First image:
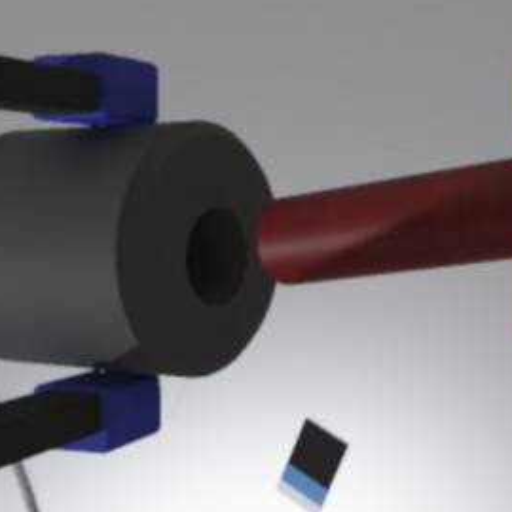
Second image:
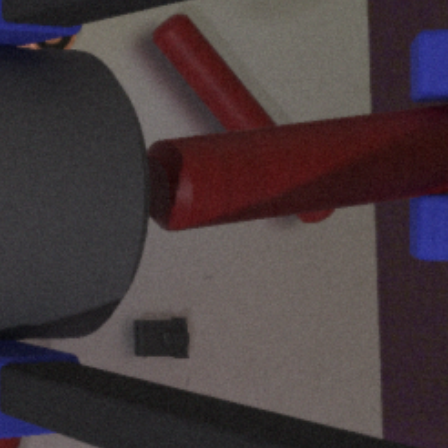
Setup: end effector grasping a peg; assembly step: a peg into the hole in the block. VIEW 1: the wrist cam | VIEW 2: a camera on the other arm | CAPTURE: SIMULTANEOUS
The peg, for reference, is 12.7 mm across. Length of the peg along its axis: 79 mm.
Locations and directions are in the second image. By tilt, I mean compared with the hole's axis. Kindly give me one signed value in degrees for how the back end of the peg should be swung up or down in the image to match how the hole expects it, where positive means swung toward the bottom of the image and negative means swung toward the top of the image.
+7°
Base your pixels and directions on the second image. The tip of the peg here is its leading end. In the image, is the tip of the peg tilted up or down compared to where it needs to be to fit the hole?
down
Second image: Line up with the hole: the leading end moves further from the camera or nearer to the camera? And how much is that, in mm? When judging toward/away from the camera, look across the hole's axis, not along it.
further, 1 mm
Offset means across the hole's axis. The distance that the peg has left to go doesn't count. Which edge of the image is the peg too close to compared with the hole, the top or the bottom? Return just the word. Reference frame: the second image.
top
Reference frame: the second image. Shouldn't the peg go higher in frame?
No
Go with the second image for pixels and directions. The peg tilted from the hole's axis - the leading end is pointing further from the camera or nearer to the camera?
further
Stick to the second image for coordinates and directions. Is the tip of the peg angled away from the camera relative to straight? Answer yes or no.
yes
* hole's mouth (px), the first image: (217, 256)
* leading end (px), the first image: (273, 243)
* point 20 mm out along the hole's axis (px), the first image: (332, 259)
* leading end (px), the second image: (152, 187)
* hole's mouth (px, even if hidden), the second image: (77, 202)
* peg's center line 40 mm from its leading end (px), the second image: (408, 153)
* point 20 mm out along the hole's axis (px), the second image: (209, 203)
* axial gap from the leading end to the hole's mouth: 11 mm
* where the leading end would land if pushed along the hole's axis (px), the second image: (80, 186)
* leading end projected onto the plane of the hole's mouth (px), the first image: (214, 242)
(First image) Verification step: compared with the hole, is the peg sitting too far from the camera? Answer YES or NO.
NO
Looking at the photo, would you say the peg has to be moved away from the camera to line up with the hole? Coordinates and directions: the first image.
Yes
